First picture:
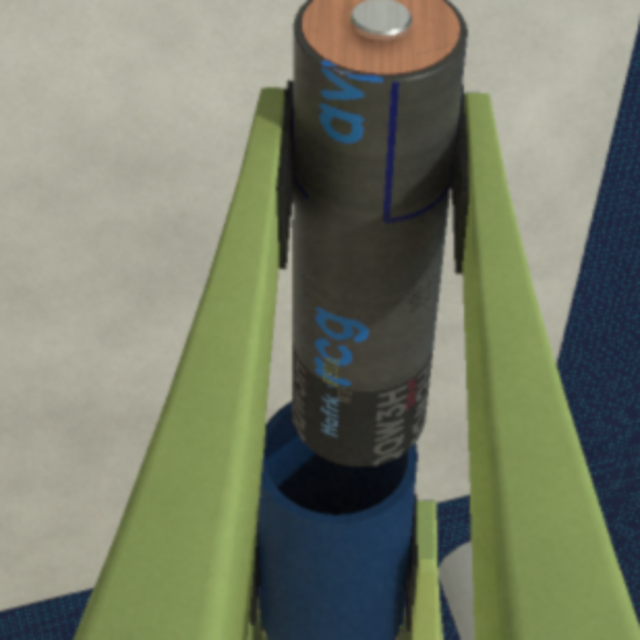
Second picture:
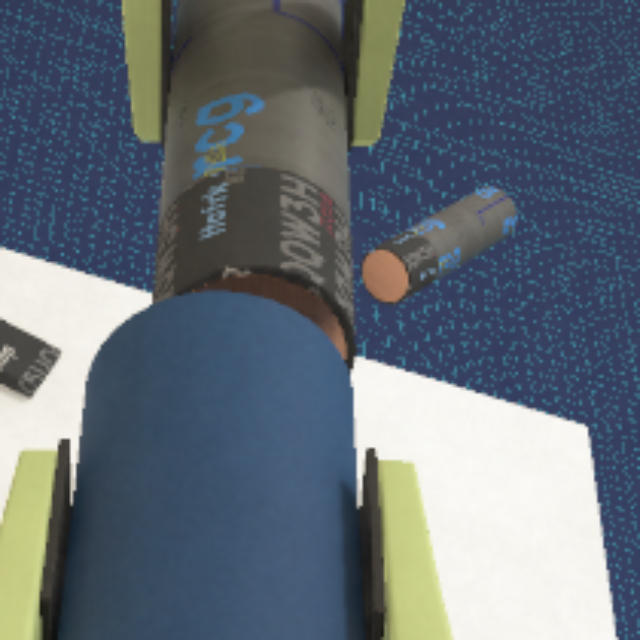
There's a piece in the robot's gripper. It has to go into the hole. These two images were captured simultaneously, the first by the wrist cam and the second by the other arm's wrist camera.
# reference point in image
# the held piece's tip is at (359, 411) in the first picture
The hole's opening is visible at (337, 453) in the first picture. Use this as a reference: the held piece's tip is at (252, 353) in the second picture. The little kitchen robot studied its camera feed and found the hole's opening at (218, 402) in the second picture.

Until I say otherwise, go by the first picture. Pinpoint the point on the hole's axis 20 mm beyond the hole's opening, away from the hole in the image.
(340, 359)
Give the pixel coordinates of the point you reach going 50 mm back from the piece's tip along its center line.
(374, 133)
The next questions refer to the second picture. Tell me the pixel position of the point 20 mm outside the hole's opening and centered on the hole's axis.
(222, 268)
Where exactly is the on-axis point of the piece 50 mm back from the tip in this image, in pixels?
(257, 67)
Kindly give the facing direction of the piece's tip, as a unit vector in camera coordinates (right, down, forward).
[-0.03, 0.69, -0.73]
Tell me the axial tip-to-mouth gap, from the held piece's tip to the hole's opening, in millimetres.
8.3 mm
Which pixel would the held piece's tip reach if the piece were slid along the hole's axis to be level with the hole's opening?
(251, 411)
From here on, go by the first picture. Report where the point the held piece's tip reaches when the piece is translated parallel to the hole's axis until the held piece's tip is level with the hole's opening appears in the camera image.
(357, 449)
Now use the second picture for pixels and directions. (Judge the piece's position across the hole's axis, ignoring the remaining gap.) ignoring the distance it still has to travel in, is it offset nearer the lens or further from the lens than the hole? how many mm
further from the lens, 1.0 mm
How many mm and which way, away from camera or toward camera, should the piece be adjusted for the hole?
1.0 mm toward the camera.
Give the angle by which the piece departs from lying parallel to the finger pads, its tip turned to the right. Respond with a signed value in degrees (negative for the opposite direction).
-1
